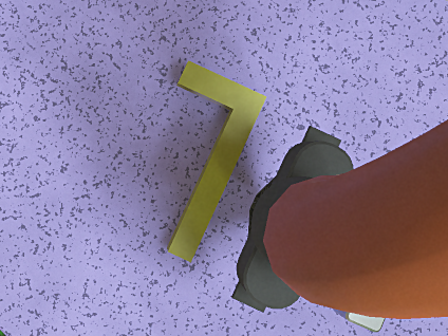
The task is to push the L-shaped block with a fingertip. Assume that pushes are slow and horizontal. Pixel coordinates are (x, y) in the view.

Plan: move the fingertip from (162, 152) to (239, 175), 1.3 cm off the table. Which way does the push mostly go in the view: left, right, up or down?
right

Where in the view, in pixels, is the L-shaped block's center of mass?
(214, 151)

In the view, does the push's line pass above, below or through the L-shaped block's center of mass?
Below it

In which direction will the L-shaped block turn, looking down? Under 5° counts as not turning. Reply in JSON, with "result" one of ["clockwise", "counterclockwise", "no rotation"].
{"result": "counterclockwise"}
